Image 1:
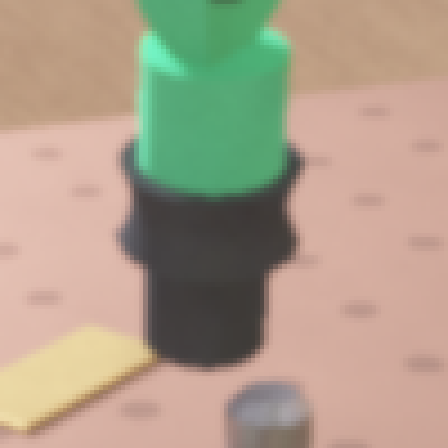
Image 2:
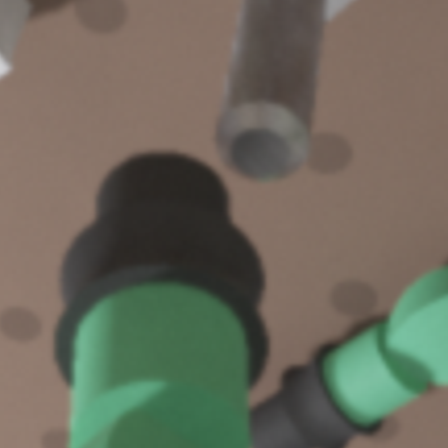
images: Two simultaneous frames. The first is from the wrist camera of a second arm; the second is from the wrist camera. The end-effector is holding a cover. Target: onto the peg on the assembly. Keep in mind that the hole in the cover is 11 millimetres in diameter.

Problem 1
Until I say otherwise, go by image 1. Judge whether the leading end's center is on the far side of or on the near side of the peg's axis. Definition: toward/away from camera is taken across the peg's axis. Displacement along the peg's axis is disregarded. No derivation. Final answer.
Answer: Far side
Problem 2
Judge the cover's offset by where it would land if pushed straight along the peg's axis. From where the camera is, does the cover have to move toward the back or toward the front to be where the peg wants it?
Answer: front
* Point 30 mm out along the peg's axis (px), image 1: (275, 155)
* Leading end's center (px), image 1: (204, 339)
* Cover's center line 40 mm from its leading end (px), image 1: (216, 39)
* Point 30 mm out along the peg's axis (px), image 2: (232, 327)
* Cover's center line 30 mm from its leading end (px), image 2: (160, 384)
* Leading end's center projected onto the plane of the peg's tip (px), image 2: (166, 191)
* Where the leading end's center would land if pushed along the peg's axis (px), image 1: (204, 360)
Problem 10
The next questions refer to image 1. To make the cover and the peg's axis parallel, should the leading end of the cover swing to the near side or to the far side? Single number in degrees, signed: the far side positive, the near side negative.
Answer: -7
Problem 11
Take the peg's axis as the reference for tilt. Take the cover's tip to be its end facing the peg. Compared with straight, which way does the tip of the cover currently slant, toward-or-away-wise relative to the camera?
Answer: Away from the camera
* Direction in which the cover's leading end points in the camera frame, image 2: [0.01, -0.64, 0.77]
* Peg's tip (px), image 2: (260, 152)
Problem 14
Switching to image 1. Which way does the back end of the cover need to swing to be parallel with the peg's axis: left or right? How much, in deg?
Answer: Left, 2 degrees
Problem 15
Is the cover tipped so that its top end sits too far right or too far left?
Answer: right
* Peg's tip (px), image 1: (269, 392)
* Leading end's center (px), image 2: (163, 205)
